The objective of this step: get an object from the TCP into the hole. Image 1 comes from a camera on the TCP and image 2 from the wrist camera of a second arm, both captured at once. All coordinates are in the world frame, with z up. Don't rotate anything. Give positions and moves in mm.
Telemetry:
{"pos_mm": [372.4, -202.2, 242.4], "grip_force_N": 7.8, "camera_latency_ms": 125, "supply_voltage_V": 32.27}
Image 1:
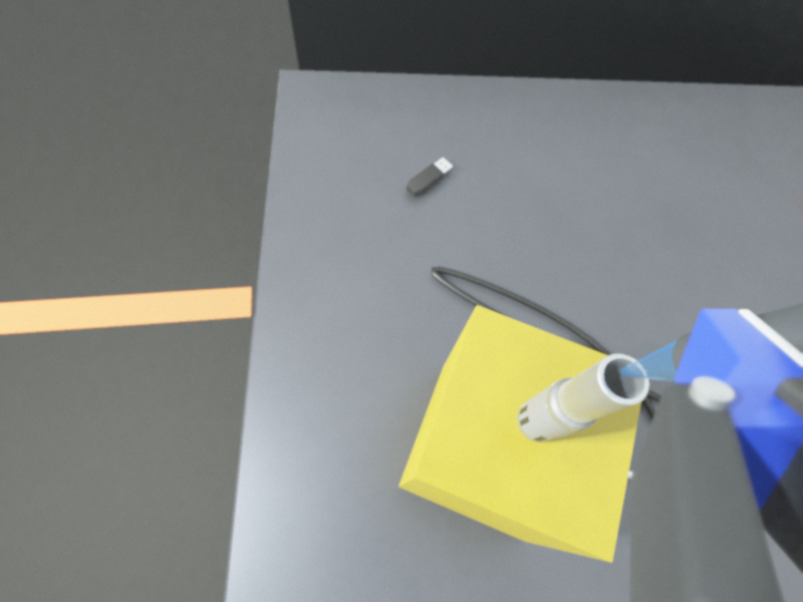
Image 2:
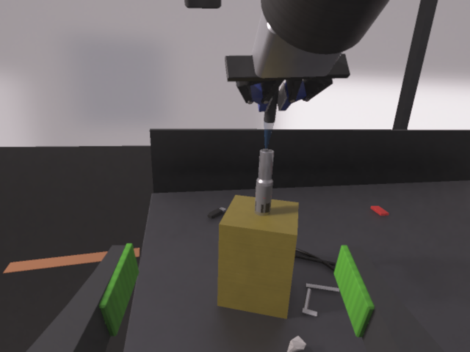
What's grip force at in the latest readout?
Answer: 7.8 N
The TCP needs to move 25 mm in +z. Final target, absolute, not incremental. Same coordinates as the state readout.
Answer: [372.4, -202.2, 267.4]
